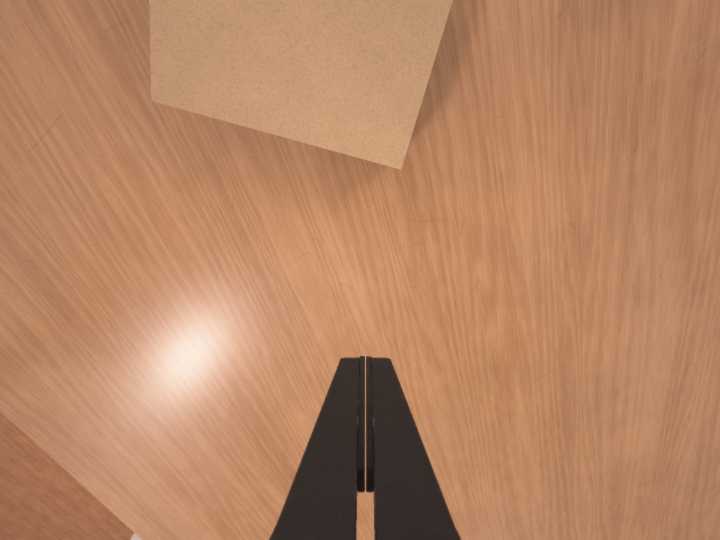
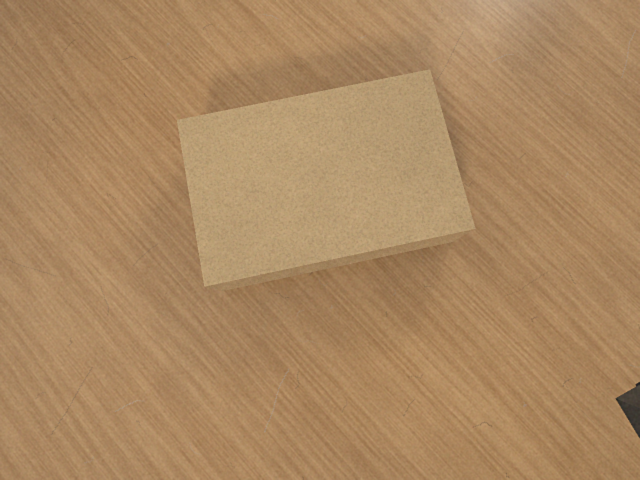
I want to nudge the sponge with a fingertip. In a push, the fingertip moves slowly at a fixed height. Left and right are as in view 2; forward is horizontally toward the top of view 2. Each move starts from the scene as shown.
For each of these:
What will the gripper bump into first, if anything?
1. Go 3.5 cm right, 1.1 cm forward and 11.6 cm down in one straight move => The table
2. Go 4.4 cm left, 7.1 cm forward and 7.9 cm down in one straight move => The sponge
